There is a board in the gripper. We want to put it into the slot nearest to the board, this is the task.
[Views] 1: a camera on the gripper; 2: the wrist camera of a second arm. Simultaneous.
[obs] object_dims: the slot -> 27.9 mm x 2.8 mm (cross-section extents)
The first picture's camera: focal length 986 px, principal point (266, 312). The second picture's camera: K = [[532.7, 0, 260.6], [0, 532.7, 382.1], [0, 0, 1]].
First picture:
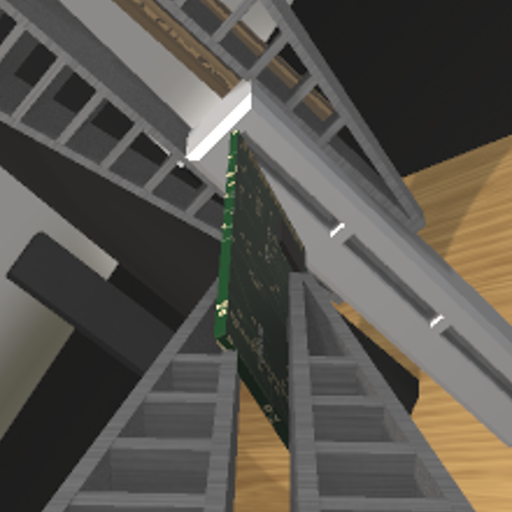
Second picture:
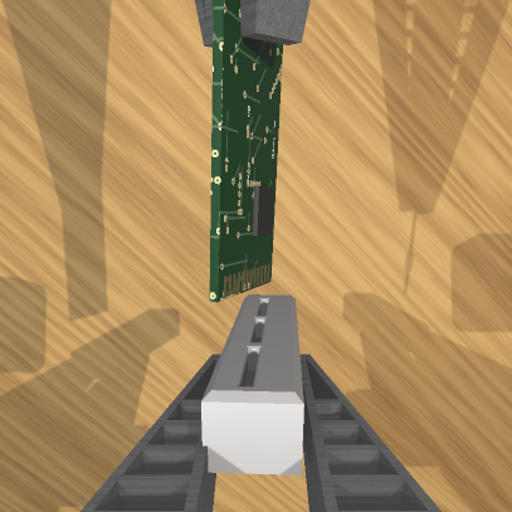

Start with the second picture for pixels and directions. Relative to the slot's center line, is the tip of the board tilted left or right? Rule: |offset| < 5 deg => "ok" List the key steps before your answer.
Tip at (243, 290)
30 mm back along its center line: (249, 114)
If it were straight, that would be at (243, 113)
The difference has a component of 6.5 px right
At about 5.89 px/mm, that's 6.5 / 5.89 = 1.1 mm
Its back end leans asin(1.1 / 30) = 2° that way, so its tip points left
Answer: ok
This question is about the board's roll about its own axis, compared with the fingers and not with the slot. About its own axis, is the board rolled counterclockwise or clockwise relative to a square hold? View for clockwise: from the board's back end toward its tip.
Counterclockwise
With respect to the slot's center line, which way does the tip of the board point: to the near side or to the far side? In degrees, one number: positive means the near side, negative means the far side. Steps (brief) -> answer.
If it were straight, the board would be seen about 81° from end-on
It's seen about 80° from end-on
Its back end leans 81 - 80 = 1° to the near side, so its tip points to the far side
Answer: -1
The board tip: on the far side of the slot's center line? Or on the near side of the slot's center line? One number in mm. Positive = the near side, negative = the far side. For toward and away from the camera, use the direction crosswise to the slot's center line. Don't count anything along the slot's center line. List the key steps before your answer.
The second picture: tip at (243, 290), slot at (250, 363)
The first picture: tip at (269, 191), slot at (289, 184)
Let g be the gap along the axis, d the offset away from the second picture's camera, and s the offset to the right in the second picture
s ≈ -1.2 mm
In the second picture it looks 13.7 mm out along the axis: 0.96 g + 0.3 d = 13.7
In the first picture it looks -3.9 mm across the axis (right is positive): 0.67 d - 0.74 s = -3.9
Solving: g = 16.5 mm, d = -7.1 mm
Answer: 7.1
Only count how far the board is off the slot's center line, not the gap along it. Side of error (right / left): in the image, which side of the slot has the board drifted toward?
Left
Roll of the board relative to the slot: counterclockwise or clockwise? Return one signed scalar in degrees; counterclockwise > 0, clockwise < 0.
-18
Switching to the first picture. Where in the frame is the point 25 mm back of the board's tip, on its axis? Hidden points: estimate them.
(269, 257)
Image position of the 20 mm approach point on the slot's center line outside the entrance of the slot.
(294, 227)
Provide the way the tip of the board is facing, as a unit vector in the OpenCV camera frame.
[0.00, -0.52, 0.85]
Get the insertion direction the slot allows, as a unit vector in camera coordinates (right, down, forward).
[-0.03, -0.50, 0.86]
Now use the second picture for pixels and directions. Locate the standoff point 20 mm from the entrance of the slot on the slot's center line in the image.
(250, 267)
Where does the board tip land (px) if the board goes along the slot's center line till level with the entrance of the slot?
(244, 374)
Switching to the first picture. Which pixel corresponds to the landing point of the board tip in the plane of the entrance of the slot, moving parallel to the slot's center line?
(266, 158)
